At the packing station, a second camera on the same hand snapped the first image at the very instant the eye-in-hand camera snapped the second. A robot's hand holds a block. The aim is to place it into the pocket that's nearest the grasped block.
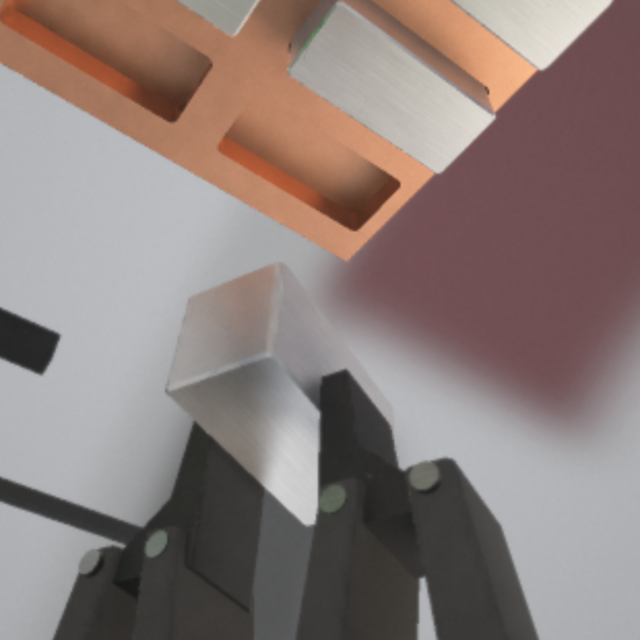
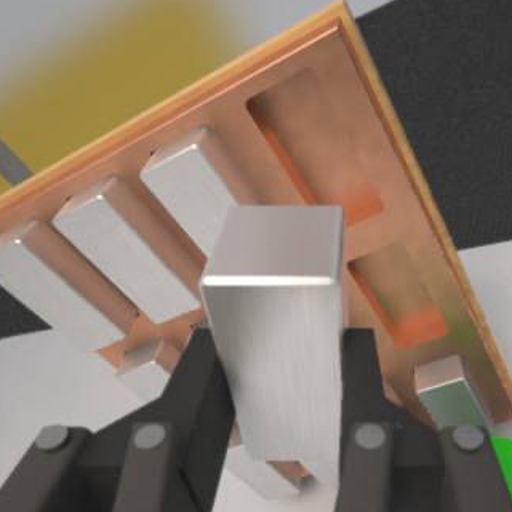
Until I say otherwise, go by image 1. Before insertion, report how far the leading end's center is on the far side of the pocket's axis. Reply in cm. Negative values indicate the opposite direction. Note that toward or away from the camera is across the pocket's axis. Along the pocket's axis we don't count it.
0.06
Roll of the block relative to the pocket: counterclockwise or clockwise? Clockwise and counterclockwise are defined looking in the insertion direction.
clockwise
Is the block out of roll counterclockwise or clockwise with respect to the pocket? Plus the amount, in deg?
25.9° clockwise
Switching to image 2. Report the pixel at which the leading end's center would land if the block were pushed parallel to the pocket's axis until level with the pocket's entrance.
(320, 158)
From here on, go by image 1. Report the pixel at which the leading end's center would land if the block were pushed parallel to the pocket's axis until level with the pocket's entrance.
(311, 168)
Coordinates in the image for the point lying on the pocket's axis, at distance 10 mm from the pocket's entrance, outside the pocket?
(309, 184)
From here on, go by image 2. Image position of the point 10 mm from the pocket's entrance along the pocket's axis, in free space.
(317, 174)
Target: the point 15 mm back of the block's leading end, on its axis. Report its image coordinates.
(290, 352)
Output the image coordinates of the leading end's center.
(297, 306)
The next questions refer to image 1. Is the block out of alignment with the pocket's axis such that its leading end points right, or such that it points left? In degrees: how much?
0.0°
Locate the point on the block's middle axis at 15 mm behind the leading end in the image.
(293, 411)
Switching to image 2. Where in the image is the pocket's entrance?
(319, 160)
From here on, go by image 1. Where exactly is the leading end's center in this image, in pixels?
(297, 356)
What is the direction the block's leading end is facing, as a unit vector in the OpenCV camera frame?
[0.04, -0.64, 0.77]
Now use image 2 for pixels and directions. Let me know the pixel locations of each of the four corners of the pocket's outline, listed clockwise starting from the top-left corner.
(242, 102), (310, 64), (386, 210), (326, 236)
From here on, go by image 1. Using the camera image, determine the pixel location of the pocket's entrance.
(310, 166)
